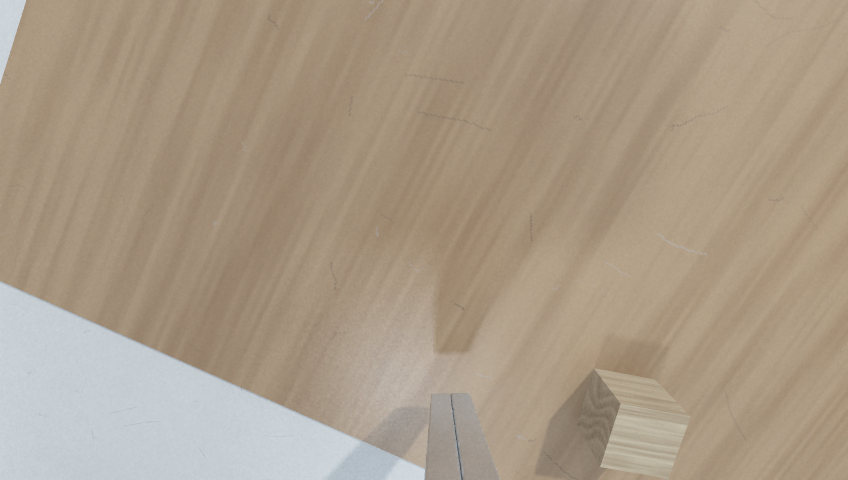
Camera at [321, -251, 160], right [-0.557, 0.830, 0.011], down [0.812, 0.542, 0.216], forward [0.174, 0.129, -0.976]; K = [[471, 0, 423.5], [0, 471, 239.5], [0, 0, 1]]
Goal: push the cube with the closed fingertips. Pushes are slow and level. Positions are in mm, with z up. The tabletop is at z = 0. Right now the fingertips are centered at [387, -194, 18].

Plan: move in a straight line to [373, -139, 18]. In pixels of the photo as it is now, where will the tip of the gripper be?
[605, 447]

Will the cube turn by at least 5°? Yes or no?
Yes

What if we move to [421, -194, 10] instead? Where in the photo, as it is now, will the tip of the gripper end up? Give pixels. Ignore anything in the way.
[395, 458]
